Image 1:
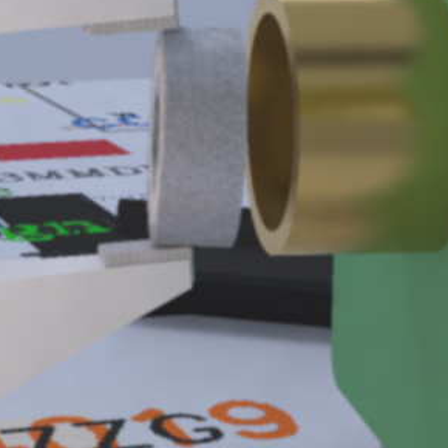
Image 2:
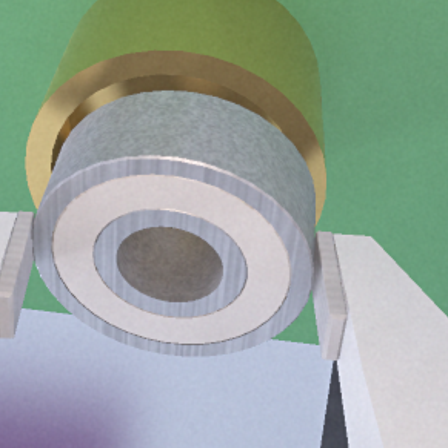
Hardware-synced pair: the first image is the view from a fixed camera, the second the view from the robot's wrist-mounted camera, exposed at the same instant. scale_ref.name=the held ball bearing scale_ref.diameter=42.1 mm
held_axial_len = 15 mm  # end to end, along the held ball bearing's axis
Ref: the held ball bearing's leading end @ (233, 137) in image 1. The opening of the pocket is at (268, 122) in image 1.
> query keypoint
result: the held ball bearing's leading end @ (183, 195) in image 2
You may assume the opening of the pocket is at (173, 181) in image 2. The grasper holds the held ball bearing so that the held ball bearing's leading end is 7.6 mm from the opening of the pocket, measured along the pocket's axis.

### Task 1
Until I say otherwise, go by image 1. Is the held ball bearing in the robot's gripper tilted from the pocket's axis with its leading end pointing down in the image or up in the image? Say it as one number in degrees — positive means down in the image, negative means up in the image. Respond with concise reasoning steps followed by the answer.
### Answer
Leading end at (233, 137)
10 mm back along its center line: (181, 135)
If it were straight, that would be at (181, 138)
The difference has a component of 2.8 px up in the image
At about 5.21 px/mm, that's 2.8 / 5.21 = 0.5 mm
Its back end leans asin(0.5 / 10) = 3° that way, so its leading end points down in the image
Answer: +3
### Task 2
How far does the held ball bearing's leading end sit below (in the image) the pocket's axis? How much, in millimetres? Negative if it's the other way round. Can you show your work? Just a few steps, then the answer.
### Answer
Leading end at (233, 137), pocket at (268, 122)
Gap along the axis ≈ 7.6 mm
Pushed straight in, it lands at (272, 137)
Its miss has a component of 15.1 px down in the image
Scale that way ≈ 5.18 px/mm
Offset = 15.1 / 5.18 = 2.9 mm
Answer: +2.9
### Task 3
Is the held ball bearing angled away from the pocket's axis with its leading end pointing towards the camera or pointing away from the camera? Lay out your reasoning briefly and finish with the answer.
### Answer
If it were straight, the held ball bearing would be seen about 79° from end-on
It's seen about 83° from end-on
Its back end leans 83 - 79 = 4° away from the camera, so its leading end points towards the camera
Answer: Towards
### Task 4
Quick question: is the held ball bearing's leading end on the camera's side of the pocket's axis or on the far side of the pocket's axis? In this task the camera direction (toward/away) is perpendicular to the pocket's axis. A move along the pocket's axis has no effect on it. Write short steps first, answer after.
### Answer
Image 1: leading end at (233, 137), pocket at (268, 122)
Image 2: leading end at (183, 195), pocket at (173, 181)
Let g be the gap along the axis, d the offset away from image 1's camera, and s the offset downward in image 1
s ≈ 2.9 mm
In image 1 it looks 6.8 mm out along the axis: 0.98 g + 0.21 d = 6.8
In image 2 it looks 1.9 mm out along the axis: 0.62 g + 0.75 d - 0.2 s = 1.9
Solving: g = 7.6 mm, d = -3.0 mm
Answer: Camera's side
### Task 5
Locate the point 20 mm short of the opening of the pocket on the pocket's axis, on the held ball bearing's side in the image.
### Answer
(166, 123)
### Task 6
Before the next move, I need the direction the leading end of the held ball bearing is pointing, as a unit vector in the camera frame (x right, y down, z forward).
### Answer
[1.00, 0.04, -0.03]
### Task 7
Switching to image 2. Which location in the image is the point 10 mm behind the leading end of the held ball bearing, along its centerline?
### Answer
(174, 241)
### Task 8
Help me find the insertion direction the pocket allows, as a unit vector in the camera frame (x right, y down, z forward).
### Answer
[0.11, -0.46, 0.88]
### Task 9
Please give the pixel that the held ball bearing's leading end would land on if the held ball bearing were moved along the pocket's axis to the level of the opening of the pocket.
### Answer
(188, 166)
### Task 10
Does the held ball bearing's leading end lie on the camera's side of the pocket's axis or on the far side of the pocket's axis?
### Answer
Camera's side
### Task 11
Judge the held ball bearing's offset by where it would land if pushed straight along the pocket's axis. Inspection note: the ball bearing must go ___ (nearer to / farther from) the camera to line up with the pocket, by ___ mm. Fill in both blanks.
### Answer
Farther from, 3.6 mm
